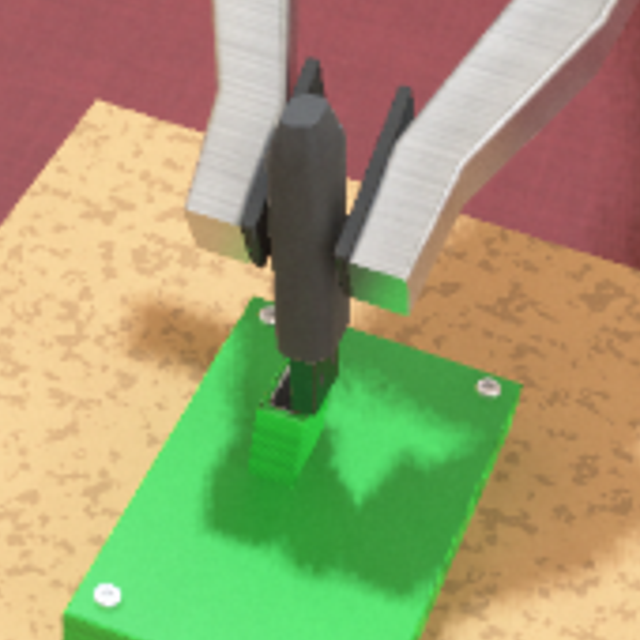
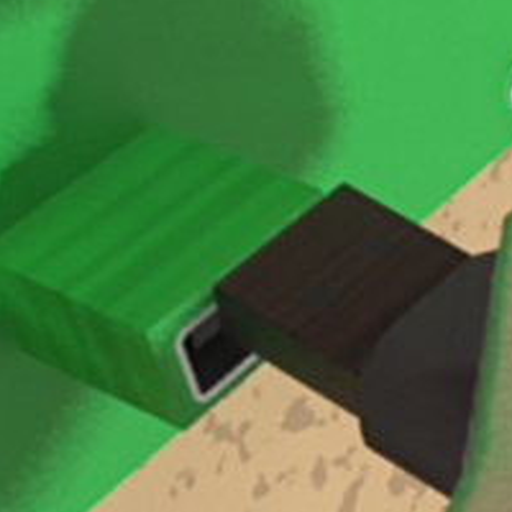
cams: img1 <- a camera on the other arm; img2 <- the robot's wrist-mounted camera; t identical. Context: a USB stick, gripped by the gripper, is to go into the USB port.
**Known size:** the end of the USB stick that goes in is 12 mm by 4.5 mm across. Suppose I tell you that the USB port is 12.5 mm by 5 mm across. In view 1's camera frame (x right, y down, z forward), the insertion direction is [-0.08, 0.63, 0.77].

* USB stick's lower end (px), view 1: (315, 393)
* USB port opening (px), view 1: (296, 385)
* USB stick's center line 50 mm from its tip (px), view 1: (305, 133)
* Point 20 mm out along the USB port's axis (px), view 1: (312, 296)
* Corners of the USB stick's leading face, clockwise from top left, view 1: (314, 369), (339, 374), (316, 417), (290, 412)
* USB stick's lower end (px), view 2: (281, 255)
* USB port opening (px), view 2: (258, 311)
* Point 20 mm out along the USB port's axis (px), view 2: (506, 420)
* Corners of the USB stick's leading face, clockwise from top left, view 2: (209, 284), (343, 178), (347, 229), (218, 335)
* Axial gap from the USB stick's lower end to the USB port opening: 1.5 mm
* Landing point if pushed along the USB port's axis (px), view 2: (263, 248)
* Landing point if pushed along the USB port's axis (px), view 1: (314, 399)
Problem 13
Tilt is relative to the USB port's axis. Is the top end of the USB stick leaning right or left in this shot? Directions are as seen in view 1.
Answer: Left.
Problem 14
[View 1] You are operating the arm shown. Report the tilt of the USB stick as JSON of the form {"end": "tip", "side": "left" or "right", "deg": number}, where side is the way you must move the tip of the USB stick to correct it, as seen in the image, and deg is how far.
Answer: {"end": "tip", "side": "left", "deg": 10}
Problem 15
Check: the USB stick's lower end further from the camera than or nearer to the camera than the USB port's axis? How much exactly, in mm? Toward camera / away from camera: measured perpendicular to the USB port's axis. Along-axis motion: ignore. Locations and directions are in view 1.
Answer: Nearer, 2.6 mm
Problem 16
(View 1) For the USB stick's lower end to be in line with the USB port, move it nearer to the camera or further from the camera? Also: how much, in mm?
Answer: Further, 2.6 mm
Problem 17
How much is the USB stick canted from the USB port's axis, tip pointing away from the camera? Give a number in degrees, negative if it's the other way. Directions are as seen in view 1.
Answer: -3
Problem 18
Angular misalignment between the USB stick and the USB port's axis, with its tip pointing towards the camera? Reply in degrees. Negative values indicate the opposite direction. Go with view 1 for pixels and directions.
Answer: 3
